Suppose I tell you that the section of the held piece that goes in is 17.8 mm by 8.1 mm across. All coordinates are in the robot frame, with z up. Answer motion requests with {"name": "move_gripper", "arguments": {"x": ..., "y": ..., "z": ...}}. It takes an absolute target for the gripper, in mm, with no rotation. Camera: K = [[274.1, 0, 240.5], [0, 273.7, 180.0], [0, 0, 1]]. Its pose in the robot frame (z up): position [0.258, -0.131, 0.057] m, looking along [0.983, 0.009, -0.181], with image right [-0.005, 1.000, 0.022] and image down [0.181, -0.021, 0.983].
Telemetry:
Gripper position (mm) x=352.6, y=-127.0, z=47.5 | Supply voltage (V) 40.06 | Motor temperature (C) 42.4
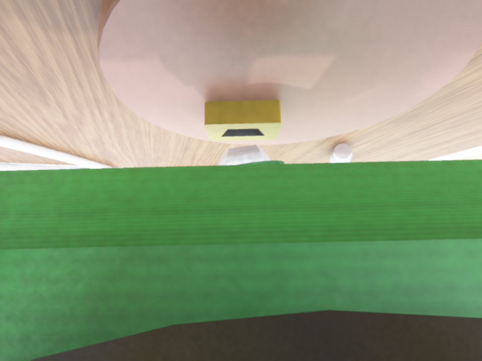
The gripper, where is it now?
x=352.6, y=-127.0, z=47.5

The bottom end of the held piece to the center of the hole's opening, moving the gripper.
{"name": "move_gripper", "arguments": {"x": 369.1, "y": -126.3, "z": 35.6}}

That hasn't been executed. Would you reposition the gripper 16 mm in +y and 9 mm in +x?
{"name": "move_gripper", "arguments": {"x": 361.6, "y": -111.0, "z": 47.5}}
